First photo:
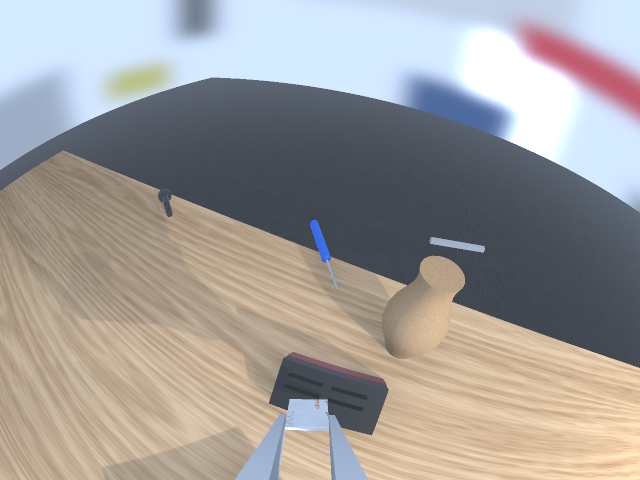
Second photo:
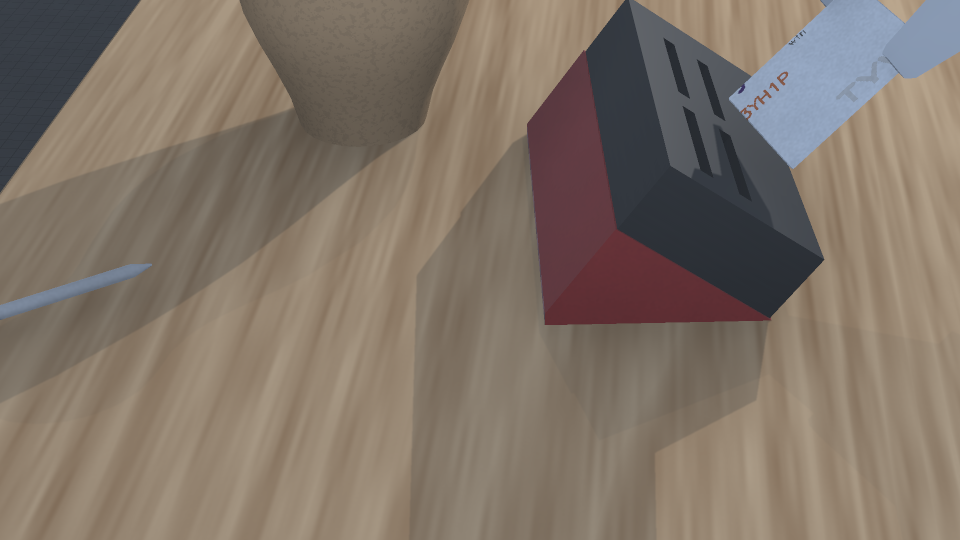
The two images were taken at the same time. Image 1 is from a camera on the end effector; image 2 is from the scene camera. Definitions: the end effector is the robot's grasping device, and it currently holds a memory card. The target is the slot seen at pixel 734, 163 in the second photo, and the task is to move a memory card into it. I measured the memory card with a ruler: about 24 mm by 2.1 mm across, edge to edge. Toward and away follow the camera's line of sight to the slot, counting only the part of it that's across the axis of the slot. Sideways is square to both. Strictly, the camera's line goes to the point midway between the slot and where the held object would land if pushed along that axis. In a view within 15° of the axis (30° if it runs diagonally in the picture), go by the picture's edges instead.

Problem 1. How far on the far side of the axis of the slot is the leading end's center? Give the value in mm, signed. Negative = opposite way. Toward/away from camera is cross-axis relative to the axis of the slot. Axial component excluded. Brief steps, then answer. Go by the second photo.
The second photo: leading end at (759,133), slot at (734,163)
The first photo: leading end at (308,400), slot at (301,391)
Let g be the gap along the axis, d the offset away from the second photo's camera, and s the offset to the right in the second photo
s ≈ -0.3 mm
In the second photo it looks 7.2 mm out along the axis: 0.95 g + 0.3 d = 7.2
In the first photo it looks 7.3 mm across the axis (right is positive): 0.98 d - 0.19 s = 7.3
Solving: g = 5.2 mm, d = 7.4 mm
Answer: 7.4

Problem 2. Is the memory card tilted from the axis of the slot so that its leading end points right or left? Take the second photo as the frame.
left

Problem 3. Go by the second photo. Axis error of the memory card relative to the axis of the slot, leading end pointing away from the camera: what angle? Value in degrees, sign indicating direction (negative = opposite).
-15

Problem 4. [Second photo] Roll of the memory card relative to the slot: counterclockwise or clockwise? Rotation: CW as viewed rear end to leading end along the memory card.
counterclockwise
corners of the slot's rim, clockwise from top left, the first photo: (284,383), (319,395), (318,399), (282,386)
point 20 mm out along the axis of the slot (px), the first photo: (295,399)
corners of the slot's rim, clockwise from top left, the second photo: (718,128), (730,135), (752,201), (739,194)
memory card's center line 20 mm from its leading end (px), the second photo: (840,58)
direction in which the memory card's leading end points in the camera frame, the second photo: [-0.71, 0.67, 0.21]
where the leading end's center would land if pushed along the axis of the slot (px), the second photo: (741,153)
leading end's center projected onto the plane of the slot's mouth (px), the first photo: (309,398)

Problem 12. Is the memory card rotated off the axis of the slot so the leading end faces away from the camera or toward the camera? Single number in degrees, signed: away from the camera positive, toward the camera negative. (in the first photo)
-10

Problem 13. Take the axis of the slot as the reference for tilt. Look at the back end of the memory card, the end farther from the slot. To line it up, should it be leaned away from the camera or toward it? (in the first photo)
Toward it
